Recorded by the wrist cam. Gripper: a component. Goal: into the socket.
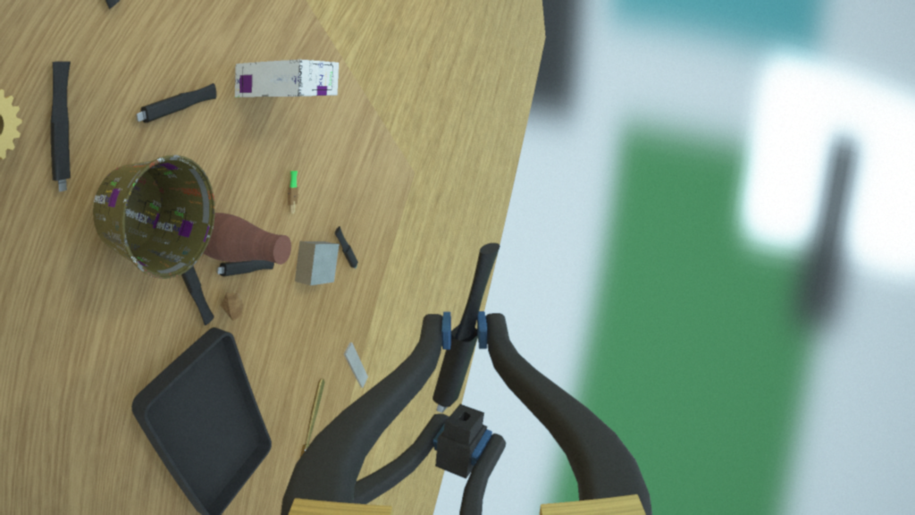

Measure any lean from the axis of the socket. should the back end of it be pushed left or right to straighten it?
left
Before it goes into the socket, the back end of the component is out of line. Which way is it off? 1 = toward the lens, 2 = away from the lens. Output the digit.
1
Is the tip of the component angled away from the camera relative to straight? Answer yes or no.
yes
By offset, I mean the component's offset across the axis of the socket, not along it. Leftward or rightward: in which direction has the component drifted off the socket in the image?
Leftward
